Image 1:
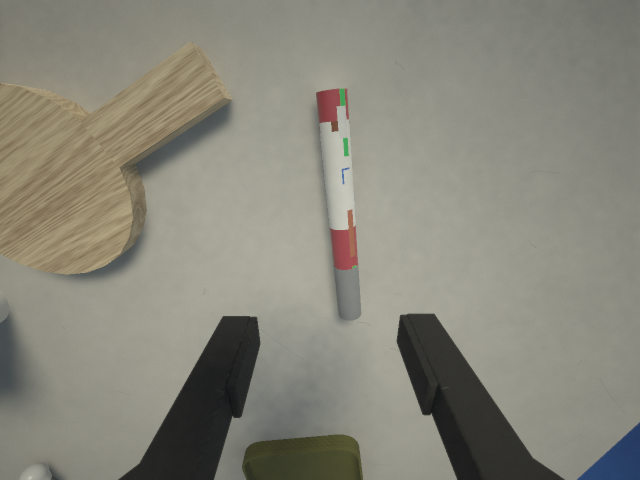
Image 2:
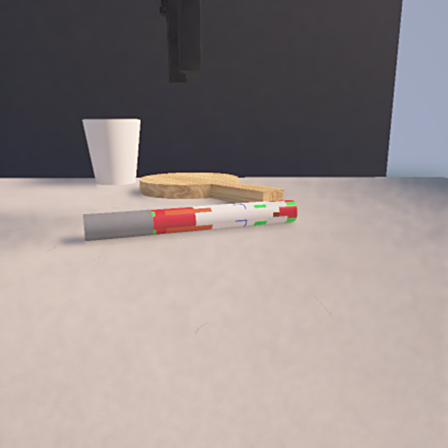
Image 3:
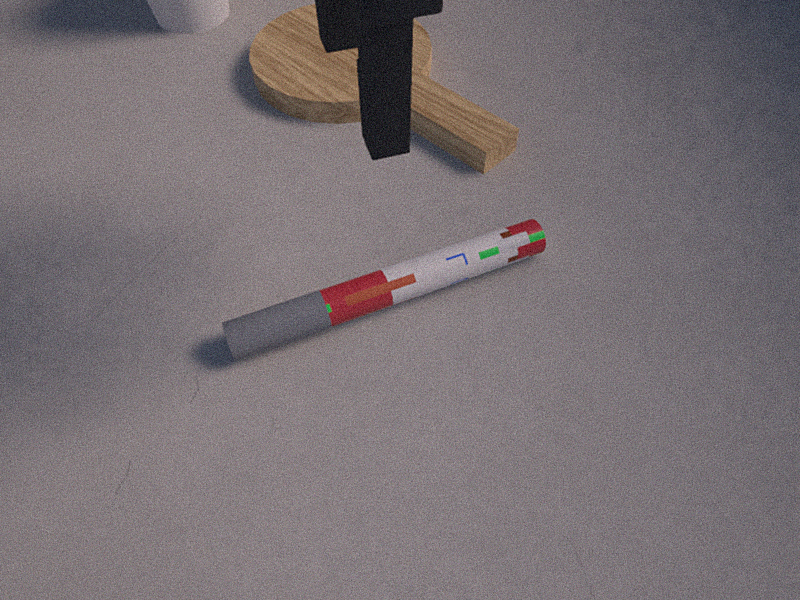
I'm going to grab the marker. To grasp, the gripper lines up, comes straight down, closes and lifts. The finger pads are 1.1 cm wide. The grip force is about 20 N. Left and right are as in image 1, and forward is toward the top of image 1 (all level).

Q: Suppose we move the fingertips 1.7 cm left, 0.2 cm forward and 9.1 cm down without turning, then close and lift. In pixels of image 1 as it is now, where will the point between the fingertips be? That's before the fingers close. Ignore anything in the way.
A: [296, 224]

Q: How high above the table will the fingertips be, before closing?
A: 0.6 cm

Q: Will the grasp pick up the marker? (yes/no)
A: no
